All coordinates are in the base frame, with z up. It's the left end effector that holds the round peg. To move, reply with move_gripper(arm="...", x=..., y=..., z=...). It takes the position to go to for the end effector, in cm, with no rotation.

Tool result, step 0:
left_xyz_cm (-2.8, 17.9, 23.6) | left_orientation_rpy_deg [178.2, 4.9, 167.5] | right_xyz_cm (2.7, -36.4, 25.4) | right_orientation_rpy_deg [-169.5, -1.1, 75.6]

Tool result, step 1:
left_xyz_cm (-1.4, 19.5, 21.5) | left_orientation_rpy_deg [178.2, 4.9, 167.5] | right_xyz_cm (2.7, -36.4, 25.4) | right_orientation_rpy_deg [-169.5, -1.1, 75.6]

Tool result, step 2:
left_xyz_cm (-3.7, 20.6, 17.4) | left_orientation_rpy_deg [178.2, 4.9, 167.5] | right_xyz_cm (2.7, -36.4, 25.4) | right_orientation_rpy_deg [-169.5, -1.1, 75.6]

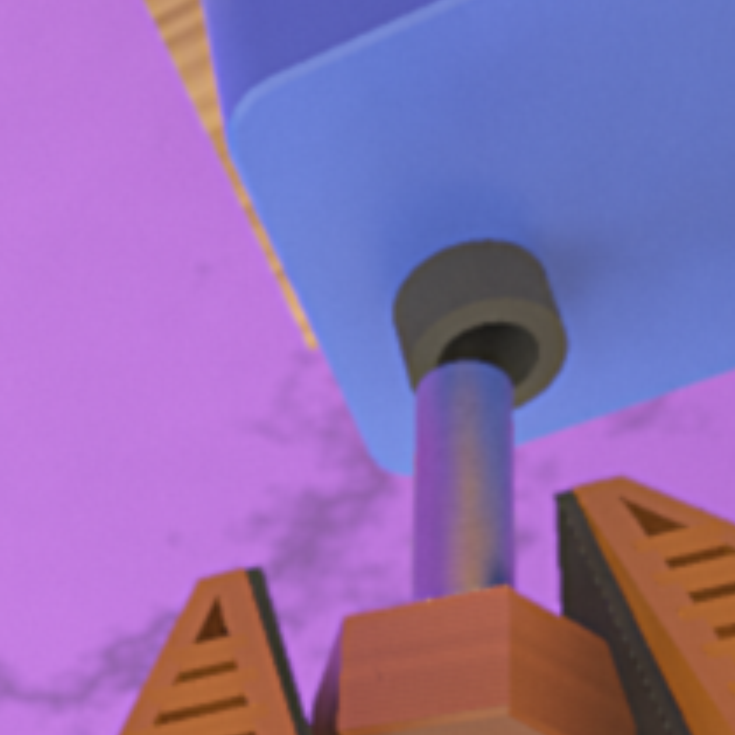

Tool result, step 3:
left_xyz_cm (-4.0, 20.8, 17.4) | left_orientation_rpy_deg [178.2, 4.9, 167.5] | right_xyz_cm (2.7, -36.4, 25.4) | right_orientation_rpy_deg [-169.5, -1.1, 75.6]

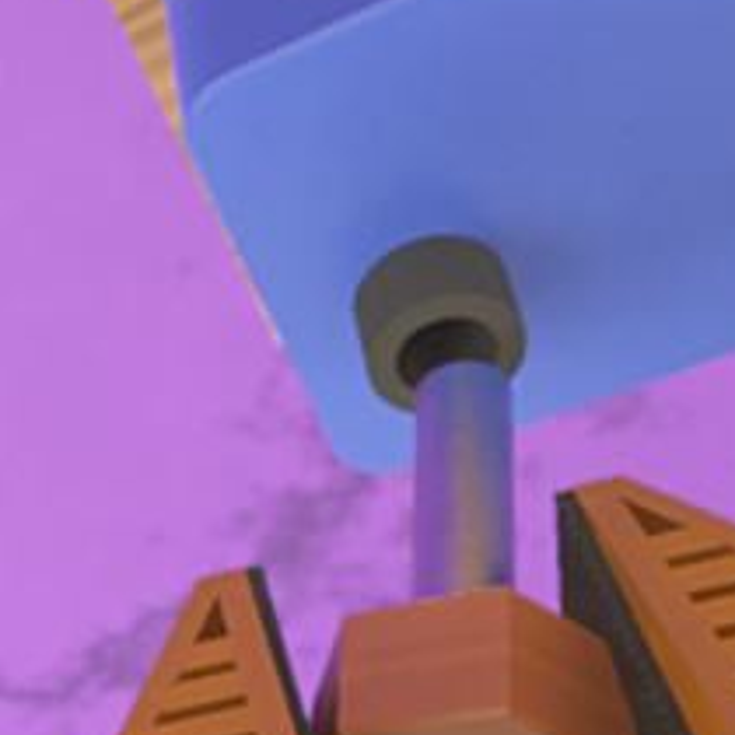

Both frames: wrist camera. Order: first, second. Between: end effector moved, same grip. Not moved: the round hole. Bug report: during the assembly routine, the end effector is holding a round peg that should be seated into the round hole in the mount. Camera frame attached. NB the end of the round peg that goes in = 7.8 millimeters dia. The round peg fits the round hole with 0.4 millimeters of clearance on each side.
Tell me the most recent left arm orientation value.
[178.2, 4.9, 167.5]

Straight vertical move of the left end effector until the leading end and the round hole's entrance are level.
move_gripper(arm="left", x=-4.0, y=20.8, z=16.9)
